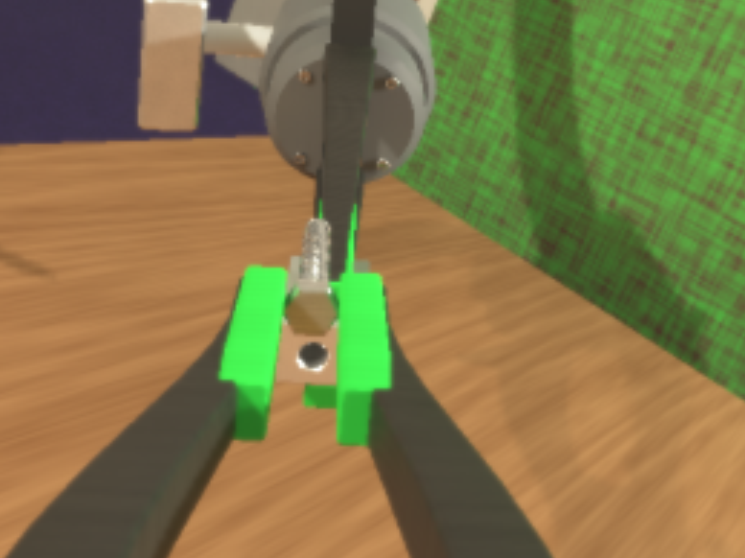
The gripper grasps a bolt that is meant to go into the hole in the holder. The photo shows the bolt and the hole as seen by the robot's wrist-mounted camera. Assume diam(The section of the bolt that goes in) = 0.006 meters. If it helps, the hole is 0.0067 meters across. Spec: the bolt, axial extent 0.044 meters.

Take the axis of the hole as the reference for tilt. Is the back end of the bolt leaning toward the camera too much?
Yes
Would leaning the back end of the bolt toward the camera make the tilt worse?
Yes
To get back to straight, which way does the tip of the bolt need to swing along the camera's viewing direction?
Toward the camera
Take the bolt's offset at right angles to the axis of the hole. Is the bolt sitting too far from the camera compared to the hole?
No
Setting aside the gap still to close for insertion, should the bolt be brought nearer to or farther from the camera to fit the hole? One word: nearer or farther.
farther
